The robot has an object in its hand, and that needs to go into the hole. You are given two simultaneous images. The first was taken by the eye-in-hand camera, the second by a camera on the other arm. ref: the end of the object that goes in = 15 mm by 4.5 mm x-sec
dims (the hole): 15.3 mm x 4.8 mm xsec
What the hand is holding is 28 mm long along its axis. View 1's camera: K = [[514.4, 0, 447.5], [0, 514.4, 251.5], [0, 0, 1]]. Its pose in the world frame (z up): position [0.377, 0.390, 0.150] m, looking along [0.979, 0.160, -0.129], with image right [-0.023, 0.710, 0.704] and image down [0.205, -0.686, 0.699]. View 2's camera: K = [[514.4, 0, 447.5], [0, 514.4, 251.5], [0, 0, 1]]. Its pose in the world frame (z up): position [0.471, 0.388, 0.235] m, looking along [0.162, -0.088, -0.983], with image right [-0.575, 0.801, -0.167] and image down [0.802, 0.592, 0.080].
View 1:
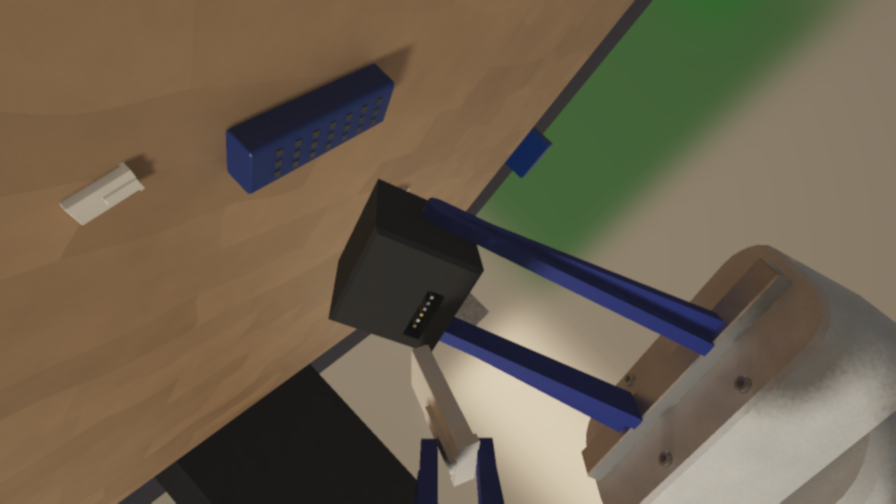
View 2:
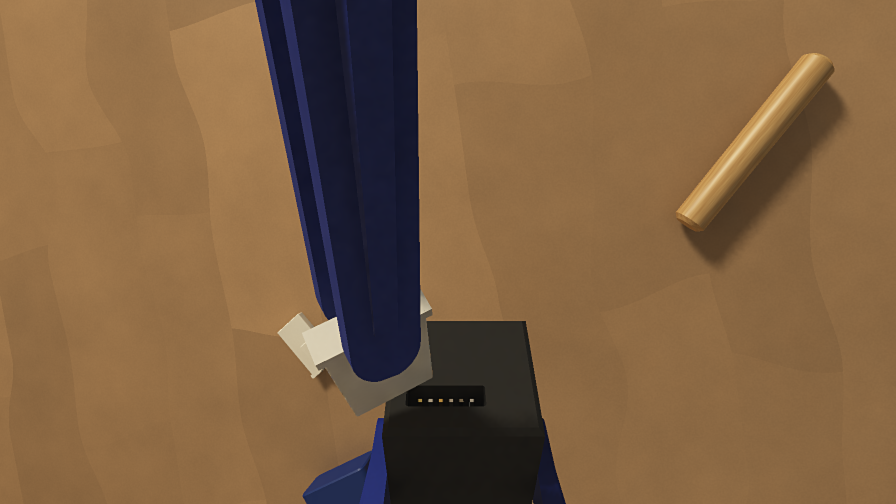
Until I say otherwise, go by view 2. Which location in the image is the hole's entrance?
[445, 395]
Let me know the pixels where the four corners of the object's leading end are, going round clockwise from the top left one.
[347, 395], [422, 356], [433, 377], [356, 417]
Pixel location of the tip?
[390, 386]
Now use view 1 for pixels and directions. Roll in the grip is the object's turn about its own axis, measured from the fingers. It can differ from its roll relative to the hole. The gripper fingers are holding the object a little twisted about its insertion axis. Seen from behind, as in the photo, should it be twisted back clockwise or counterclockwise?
Counterclockwise
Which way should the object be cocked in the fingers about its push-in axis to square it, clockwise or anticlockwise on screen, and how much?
anticlockwise, 3°
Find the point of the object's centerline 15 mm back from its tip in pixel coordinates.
[442, 413]
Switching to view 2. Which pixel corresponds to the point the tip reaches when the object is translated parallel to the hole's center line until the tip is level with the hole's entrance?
[393, 410]
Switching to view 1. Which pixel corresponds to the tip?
[419, 365]
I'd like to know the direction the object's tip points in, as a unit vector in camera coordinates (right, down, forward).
[-0.40, -0.61, 0.68]
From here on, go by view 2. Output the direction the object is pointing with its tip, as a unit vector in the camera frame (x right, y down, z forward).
[0.01, 0.53, 0.85]
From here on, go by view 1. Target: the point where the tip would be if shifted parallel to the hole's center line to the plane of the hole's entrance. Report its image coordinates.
[418, 346]
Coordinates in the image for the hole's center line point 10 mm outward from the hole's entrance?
[425, 341]
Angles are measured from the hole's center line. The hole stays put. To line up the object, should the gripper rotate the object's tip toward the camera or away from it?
Rotate the tip 11° away from the camera.
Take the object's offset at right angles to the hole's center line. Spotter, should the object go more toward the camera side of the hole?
Yes
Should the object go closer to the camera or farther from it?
Closer
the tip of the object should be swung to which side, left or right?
right
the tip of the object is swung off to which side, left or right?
left
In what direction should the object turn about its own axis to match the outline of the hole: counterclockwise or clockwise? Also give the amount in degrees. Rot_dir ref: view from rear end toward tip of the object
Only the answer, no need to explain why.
28° clockwise
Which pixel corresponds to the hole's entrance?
[423, 315]
